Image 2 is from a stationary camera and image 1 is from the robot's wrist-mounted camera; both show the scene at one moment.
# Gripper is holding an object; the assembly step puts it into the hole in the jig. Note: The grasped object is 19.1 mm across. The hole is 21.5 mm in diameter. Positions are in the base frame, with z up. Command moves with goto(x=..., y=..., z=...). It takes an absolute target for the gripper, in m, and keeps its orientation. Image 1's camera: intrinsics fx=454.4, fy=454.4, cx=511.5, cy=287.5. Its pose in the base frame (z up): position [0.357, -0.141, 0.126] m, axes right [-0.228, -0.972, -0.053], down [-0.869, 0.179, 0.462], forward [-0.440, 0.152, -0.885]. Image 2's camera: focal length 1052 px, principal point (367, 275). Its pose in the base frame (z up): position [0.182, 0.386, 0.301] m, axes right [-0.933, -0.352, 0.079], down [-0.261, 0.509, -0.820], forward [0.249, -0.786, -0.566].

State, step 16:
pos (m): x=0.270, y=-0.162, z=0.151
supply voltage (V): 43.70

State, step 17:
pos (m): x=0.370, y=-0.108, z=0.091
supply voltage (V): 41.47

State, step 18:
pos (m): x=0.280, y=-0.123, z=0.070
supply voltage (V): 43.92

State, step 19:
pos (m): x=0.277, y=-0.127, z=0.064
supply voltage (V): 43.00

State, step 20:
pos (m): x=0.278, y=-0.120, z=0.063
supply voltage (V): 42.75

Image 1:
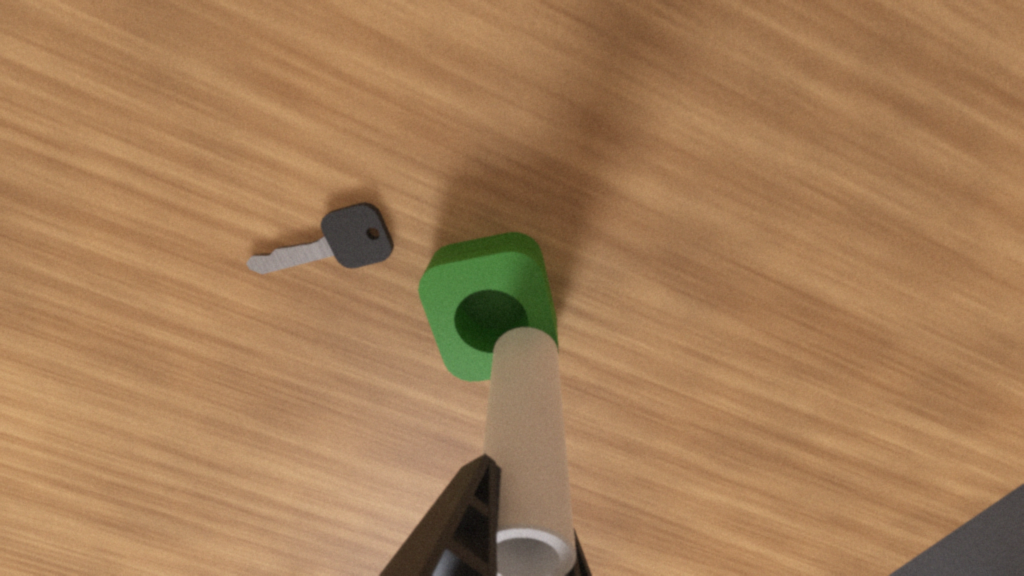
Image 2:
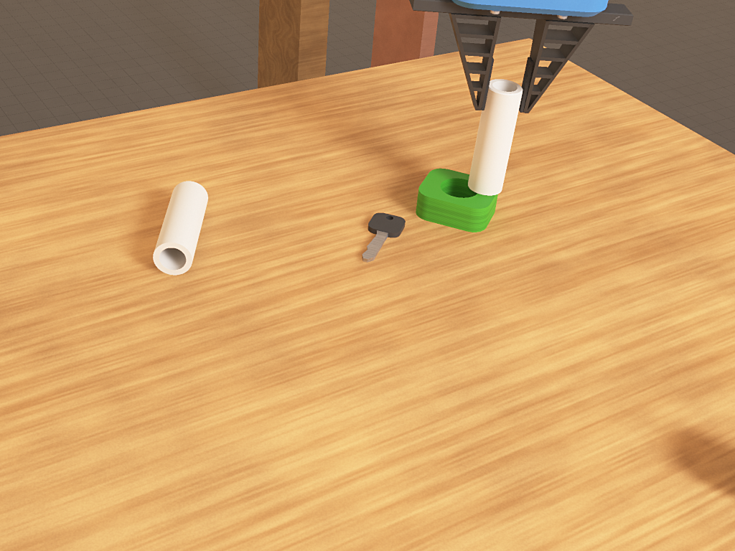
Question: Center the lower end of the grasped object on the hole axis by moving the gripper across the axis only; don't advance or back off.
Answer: goto(x=0.290, y=-0.113, z=0.063)

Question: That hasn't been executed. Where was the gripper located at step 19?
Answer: x=0.277, y=-0.127, z=0.064

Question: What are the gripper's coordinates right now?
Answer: x=0.278, y=-0.120, z=0.063

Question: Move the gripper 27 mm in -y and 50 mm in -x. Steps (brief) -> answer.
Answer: Now at x=0.278, y=-0.120, z=0.063
Move by x=-0.050, y=-0.027, z=0.000
x: 0.278 - 0.050 = 0.228
y: -0.120 - 0.027 = -0.147
z: 0.063 + 0.000 = 0.063
Answer: goto(x=0.228, y=-0.147, z=0.063)
